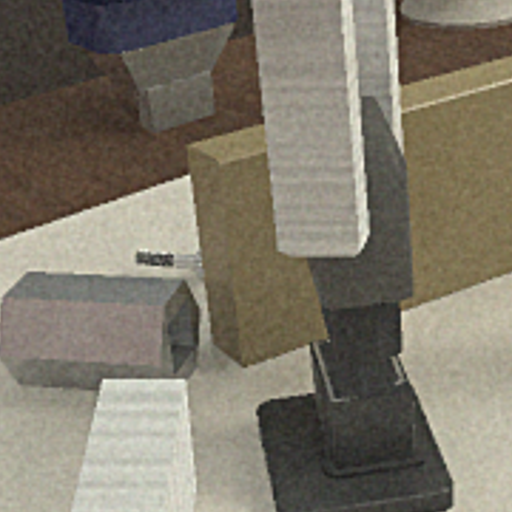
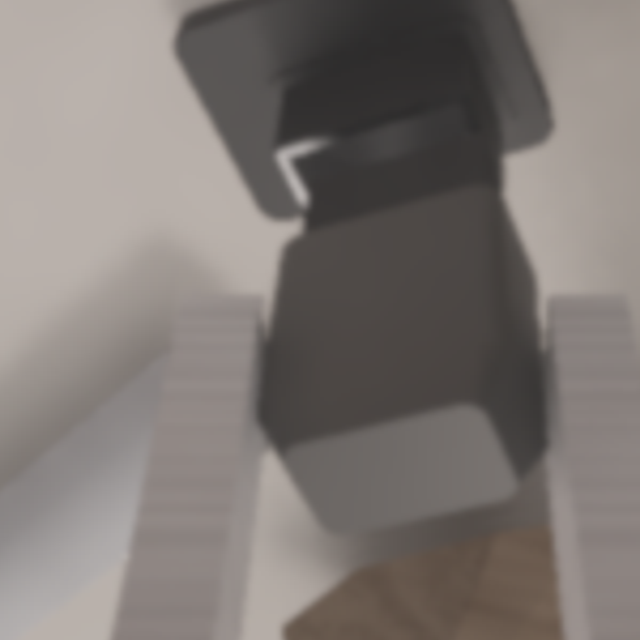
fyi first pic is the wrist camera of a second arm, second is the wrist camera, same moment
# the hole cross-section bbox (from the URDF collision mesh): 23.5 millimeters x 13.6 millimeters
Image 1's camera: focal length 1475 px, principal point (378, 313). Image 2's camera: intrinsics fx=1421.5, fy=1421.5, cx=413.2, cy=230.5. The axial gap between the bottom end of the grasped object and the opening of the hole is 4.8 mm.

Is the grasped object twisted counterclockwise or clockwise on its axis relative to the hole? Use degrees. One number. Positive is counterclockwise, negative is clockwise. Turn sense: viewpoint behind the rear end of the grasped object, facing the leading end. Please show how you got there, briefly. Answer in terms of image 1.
Across its leading end, its midline runs from (330, 342) to (395, 333)
Matched to the hole, that would run from (330, 342) to (395, 333)
So it's rolled about 0°
Answer: 0

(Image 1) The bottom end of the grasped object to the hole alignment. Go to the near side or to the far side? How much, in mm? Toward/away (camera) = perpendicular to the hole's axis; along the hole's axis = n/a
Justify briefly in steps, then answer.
Image 1: leading end at (363, 338), hole at (359, 365)
Image 2: leading end at (412, 196), hole at (390, 171)
Let g be the gap along the axis, d the offset away from image 1's camera, and s the offset to the right in image 1
s ≈ 1.2 mm
In image 1 it looks 5.6 mm out along the axis: 0.87 g + 0.49 d = 5.6
In image 2 it looks 3.0 mm across the axis (right is positive): 0.96 d + 0.27 s = 3.0
Solving: g = 4.9 mm, d = 2.8 mm
Answer: near side, 2.8 mm

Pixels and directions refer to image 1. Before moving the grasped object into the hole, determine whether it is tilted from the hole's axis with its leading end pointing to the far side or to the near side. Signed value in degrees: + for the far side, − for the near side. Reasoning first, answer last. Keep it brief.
If it were straight, the grasped object would be seen about 62° from end-on
It's seen about 61° from end-on
Its rear end leans 62 - 61 = 1° to the near side, so its leading end points to the far side
Answer: +1

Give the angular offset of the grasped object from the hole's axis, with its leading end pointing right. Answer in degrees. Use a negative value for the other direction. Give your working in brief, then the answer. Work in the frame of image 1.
Leading end at (363, 338)
10 mm back along its center line: (359, 294)
If it were straight, that would be at (359, 294)
The difference has a component of 0.1 px right
At about 5.03 px/mm, that's 0.1 / 5.03 = 0.0 mm
Its rear end leans asin(0.0 / 10) = 0° that way
Answer: 0
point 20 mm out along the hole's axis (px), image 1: (352, 277)
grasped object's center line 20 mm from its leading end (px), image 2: (408, 297)
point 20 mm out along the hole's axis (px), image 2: (386, 267)
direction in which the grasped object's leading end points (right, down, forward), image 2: [0.03, -0.60, 0.80]
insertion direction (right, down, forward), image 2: [0.01, -0.60, 0.80]
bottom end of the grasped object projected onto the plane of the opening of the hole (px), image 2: (413, 175)
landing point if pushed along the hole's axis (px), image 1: (364, 358)

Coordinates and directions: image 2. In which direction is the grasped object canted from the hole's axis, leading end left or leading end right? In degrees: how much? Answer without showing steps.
right, 1°
